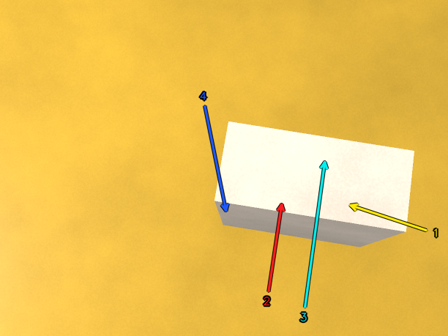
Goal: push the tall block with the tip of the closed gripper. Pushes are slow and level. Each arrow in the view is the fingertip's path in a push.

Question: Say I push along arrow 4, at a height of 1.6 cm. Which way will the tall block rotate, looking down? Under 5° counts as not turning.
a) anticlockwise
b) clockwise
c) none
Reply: a
